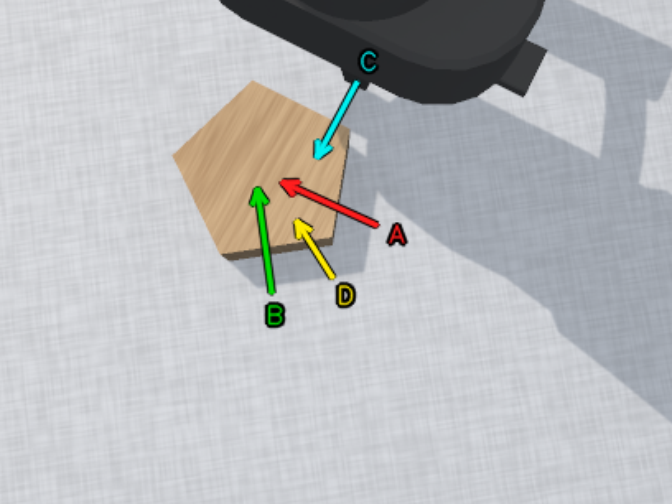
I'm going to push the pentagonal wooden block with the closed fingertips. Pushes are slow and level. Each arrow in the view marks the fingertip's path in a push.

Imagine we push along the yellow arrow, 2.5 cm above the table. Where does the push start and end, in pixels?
From (332, 276) to (297, 222)

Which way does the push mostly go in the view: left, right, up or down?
up

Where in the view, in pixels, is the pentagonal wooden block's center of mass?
(268, 177)

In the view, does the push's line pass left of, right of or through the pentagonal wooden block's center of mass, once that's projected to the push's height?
Through it

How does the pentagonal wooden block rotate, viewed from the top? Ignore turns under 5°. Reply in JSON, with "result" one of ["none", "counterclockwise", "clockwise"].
{"result": "none"}
